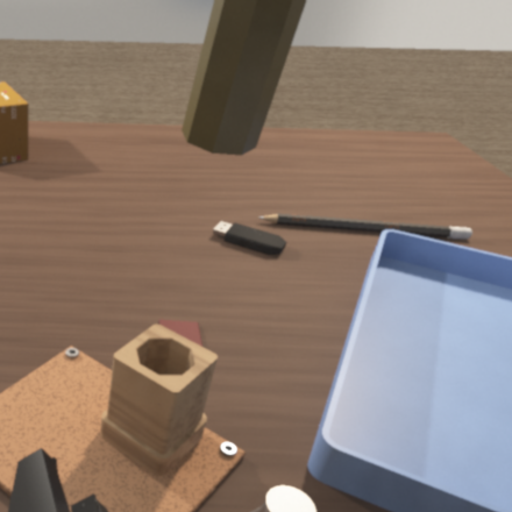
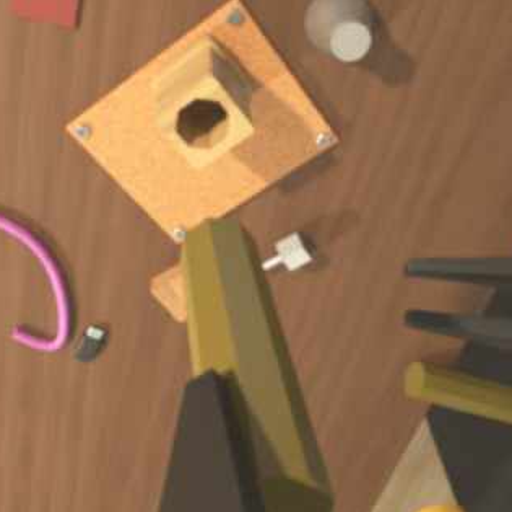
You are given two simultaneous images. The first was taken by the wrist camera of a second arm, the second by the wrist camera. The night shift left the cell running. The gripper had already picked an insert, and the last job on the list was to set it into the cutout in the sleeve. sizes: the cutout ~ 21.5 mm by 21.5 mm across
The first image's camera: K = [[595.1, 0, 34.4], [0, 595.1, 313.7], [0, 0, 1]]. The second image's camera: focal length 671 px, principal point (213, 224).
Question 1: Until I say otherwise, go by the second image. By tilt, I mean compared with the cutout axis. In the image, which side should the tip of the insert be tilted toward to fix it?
Right
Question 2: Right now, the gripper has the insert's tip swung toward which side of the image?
Left
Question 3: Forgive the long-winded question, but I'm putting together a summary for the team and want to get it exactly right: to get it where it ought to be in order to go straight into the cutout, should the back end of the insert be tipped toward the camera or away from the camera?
Away
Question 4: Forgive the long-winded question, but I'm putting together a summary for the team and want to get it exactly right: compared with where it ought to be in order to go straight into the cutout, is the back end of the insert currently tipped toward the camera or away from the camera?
Toward
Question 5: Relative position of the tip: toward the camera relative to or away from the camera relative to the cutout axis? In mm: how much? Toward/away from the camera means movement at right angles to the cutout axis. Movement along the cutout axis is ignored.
toward, 2.5 mm
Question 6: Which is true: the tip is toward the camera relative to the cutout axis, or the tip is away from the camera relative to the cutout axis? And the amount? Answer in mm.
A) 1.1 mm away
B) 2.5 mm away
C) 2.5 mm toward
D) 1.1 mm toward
C
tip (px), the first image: (218, 138)
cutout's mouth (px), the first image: (165, 355)
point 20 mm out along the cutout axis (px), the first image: (173, 314)
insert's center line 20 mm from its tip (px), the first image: (238, 70)
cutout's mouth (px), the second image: (203, 124)
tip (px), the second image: (217, 249)
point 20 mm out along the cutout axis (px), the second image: (204, 148)
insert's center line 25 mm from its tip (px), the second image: (228, 302)
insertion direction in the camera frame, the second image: [-0.03, -0.56, 0.83]
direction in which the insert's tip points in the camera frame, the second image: [-0.11, -0.51, 0.86]
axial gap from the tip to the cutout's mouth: 87.7 mm
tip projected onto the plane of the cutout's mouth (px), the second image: (210, 118)
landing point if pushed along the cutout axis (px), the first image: (174, 359)
